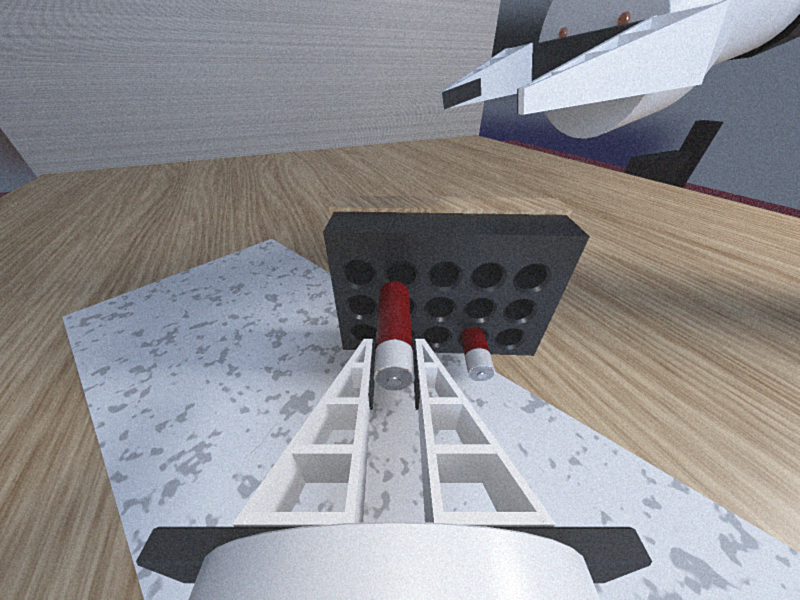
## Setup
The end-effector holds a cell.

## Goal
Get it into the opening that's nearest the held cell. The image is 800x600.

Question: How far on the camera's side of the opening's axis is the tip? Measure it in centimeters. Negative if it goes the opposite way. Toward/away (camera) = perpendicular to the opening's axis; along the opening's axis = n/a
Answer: -0.06
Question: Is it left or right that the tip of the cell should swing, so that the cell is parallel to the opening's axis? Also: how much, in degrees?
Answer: 2.4° right
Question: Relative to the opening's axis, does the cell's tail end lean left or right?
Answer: right
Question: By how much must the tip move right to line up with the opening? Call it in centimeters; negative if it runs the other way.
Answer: 0.32
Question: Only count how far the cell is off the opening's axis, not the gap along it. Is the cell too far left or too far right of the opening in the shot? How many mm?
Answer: Left, 3.2 mm
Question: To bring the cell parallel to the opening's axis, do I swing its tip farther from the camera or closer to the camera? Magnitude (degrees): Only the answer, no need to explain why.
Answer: 0.8° closer
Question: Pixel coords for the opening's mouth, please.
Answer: (401, 276)
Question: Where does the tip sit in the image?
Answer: (394, 293)
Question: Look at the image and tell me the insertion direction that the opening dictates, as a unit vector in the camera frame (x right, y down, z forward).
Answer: [0.04, -0.62, 0.78]
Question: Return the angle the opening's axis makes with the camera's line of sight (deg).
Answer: 34.1
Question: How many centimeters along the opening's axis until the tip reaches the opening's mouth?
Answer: 1.40 cm
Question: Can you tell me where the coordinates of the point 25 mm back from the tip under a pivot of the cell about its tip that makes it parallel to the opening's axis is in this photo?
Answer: (391, 329)
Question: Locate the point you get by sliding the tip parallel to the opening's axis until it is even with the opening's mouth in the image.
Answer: (395, 276)
